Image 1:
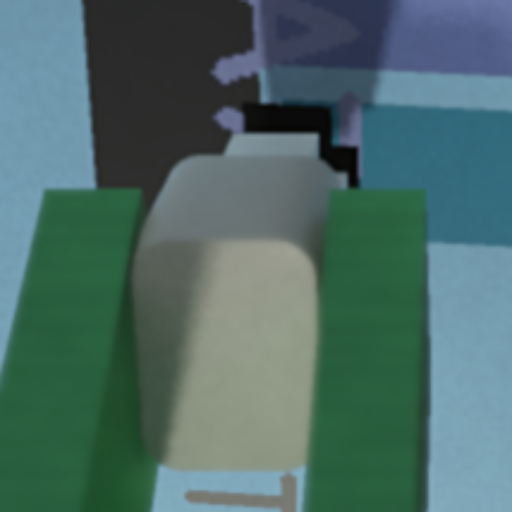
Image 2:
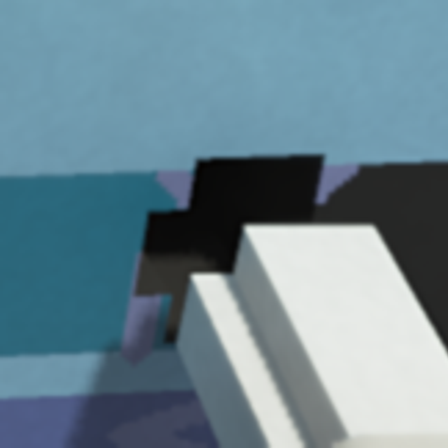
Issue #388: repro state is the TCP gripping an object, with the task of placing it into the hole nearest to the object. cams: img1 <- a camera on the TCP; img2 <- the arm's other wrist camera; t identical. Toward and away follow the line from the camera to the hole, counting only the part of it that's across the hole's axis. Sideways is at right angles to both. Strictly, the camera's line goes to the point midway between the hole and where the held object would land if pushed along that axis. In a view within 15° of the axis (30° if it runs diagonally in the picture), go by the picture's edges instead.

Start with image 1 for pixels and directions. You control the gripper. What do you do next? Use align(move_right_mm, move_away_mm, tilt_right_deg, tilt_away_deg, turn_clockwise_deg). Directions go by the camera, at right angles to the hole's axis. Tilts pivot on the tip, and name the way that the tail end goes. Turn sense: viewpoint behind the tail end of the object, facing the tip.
align(-0.2, -0.3, -2, 8, 2)
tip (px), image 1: (278, 203)
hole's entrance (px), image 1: (288, 174)
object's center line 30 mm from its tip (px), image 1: (232, 343)
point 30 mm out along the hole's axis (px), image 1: (210, 346)
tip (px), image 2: (287, 307)
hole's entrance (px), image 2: (243, 250)
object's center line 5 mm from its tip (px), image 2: (325, 382)
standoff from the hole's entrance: 5.0 mm
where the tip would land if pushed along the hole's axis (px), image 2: (242, 244)
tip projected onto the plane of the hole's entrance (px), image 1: (289, 178)
